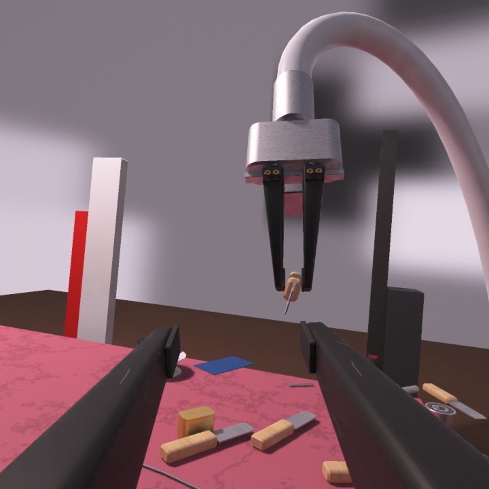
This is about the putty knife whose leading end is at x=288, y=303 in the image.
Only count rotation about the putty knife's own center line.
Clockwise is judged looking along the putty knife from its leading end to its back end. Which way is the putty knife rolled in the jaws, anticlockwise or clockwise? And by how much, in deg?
clockwise, 18 degrees
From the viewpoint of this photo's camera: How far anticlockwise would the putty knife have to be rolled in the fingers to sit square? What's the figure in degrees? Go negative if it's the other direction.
18
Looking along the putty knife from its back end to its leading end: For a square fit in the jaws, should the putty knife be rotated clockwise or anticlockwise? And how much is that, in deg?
clockwise, 18 degrees
